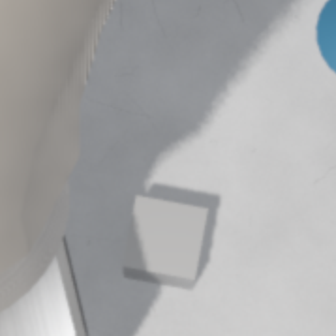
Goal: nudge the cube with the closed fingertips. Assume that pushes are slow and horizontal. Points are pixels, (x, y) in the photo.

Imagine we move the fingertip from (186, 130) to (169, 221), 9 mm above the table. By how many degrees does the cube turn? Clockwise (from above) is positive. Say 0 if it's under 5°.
0
